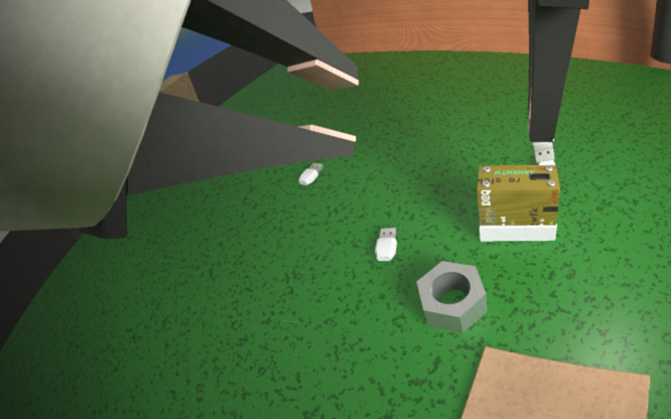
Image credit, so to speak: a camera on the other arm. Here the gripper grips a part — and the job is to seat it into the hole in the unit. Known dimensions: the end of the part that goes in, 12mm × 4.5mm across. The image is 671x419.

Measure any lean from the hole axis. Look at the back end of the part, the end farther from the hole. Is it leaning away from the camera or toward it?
Away
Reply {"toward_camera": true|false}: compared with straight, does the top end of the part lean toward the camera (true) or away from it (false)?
{"toward_camera": false}
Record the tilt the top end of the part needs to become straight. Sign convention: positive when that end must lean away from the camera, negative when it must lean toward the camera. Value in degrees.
-15°
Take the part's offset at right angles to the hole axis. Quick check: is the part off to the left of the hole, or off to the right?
It's off to the right.
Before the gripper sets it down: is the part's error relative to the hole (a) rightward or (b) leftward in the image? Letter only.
a
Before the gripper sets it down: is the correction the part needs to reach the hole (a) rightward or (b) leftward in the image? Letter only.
b
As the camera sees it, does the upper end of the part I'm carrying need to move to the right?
Yes
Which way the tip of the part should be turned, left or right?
It should be turned to the left.
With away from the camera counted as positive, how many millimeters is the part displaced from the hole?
-3 mm
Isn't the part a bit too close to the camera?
Yes
